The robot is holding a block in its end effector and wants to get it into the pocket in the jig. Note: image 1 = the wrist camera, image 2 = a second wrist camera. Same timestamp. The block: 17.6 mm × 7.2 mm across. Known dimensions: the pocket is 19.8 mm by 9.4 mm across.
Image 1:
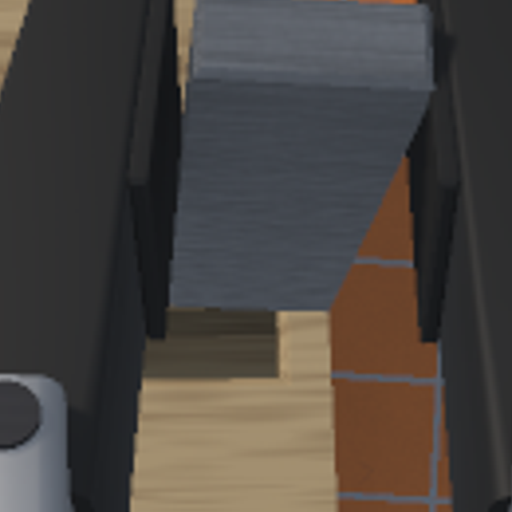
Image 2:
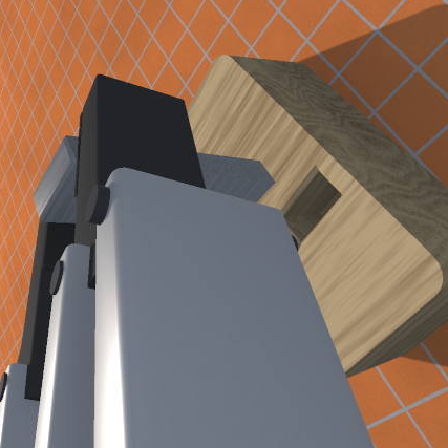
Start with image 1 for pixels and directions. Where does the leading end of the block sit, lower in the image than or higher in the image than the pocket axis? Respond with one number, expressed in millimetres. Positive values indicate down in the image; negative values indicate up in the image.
-2

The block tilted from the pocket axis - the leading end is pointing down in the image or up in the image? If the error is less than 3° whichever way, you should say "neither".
Down

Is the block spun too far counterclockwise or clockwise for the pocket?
Clockwise

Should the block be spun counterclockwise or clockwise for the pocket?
Counterclockwise

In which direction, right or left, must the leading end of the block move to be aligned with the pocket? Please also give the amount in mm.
Left, 6 mm

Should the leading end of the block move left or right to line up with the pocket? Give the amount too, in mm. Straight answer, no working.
Left, 6 mm

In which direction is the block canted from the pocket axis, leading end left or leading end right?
Left

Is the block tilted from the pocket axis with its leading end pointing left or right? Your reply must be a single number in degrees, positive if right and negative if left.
-4.8

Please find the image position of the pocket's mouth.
(201,341)

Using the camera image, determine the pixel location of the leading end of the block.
(247,279)

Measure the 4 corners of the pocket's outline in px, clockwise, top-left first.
(123,307), (278,304), (280,376), (124,379)

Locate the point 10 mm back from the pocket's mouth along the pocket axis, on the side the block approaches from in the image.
(199,326)

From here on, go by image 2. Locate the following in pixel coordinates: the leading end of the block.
(248,195)

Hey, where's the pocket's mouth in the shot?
(307,207)

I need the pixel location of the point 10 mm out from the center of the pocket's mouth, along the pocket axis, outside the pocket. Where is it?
(283,210)

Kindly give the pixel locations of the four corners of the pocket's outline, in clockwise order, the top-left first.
(316,171), (339,195), (298,243), (278,218)

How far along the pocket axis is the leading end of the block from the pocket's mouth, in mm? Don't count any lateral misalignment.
27 mm

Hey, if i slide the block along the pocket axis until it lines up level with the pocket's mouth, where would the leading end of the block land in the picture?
(315,189)

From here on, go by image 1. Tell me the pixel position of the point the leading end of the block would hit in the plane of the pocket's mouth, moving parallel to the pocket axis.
(246,328)
